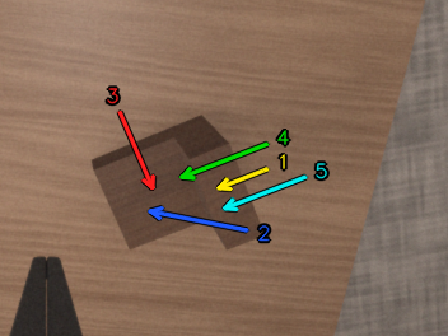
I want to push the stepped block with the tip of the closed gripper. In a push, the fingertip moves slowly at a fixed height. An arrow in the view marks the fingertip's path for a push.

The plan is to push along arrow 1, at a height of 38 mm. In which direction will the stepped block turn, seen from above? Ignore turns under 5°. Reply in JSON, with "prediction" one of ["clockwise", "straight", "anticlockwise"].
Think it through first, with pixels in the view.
The push goes from (266, 169) to (219, 187).
In the view, it goes mostly left.
The center of mass is at (184, 183). Projected to the push's height, it's at (193, 199).
The push's line passes through the center of mass.
Pushing left, through the center of mass, slides it with almost no turn.
Answer: {"prediction": "straight"}
